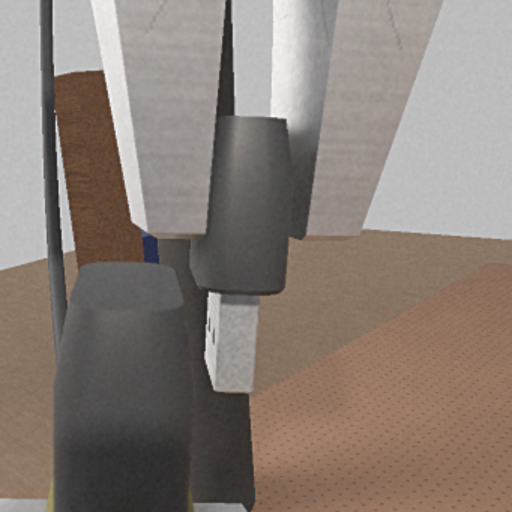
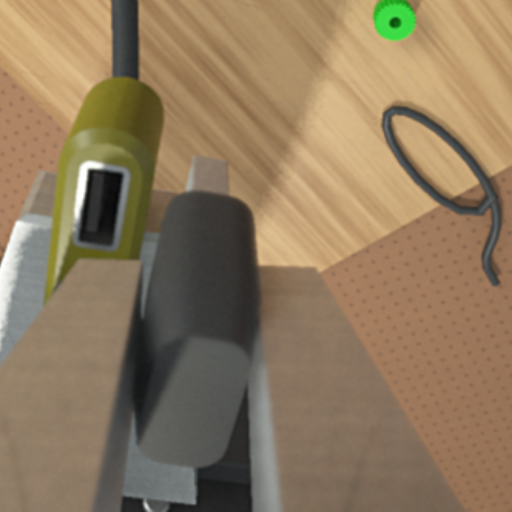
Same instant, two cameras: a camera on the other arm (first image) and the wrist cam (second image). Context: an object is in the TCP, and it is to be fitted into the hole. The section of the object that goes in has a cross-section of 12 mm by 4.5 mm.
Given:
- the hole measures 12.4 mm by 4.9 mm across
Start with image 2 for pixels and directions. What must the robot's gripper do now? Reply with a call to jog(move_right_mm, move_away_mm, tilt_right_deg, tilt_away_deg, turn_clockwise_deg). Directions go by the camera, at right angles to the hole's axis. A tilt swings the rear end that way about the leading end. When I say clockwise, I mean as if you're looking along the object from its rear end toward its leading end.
jog(-12.7, 4.7, 0, 3, -2)
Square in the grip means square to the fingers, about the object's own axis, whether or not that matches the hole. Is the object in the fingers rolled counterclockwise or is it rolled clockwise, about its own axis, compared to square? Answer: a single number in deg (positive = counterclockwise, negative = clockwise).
-10
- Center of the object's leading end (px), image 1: (227, 375)
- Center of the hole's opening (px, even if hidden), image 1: (123, 392)
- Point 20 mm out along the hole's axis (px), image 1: (128, 222)
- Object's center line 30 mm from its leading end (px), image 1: (242, 126)
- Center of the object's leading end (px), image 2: (201, 196)
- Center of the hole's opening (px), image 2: (100, 207)
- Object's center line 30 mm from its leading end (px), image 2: (192, 399)
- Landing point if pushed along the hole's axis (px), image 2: (201, 194)
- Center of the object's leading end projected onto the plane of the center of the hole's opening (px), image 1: (226, 379)
